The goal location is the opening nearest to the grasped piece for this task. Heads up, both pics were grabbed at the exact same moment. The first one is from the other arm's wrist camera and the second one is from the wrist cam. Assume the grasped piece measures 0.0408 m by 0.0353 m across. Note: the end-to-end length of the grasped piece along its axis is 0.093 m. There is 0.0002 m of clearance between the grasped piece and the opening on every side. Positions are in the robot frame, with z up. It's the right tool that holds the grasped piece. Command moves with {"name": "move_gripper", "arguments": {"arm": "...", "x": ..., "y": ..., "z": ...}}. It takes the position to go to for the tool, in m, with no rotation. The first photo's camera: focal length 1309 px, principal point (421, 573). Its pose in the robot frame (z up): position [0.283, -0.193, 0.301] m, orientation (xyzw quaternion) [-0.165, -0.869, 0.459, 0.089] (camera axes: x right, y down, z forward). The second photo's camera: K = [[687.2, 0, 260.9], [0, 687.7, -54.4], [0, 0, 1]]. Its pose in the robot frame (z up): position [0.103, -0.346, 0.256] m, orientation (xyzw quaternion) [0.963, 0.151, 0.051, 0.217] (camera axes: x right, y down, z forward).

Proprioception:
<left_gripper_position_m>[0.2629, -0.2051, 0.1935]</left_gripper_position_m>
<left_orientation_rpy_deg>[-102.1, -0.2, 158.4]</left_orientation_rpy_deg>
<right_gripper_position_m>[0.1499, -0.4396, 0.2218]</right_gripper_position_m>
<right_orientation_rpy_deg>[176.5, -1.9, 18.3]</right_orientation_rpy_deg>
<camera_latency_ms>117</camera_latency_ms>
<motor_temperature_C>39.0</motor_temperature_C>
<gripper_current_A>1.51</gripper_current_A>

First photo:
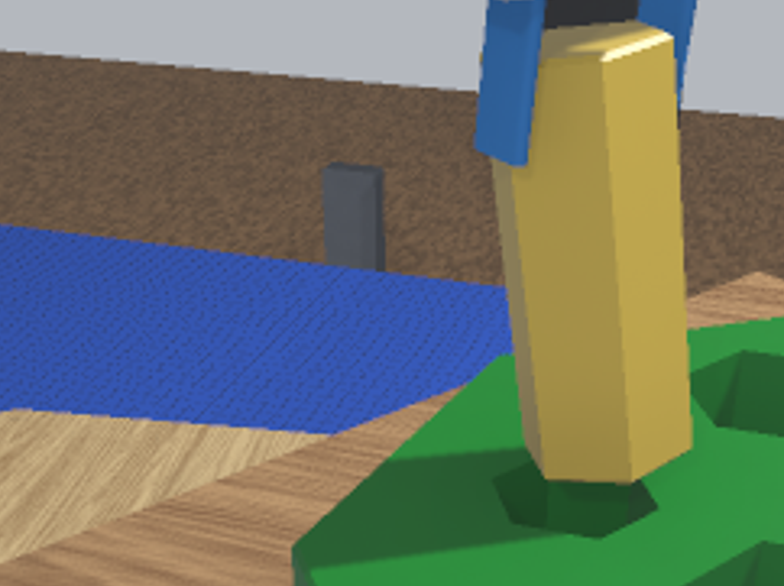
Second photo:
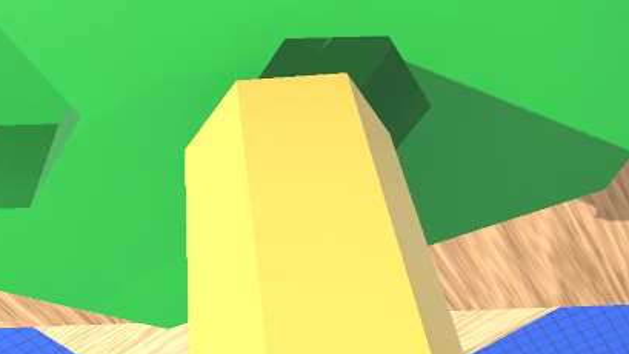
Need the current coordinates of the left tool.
[0.2629, -0.2051, 0.1935]
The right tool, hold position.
{"name": "move_gripper", "arguments": {"arm": "right", "x": 0.1499, "y": -0.4396, "z": 0.2218}}
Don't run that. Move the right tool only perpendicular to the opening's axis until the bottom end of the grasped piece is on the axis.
{"name": "move_gripper", "arguments": {"arm": "right", "x": 0.1596, "y": -0.4364, "z": 0.2218}}
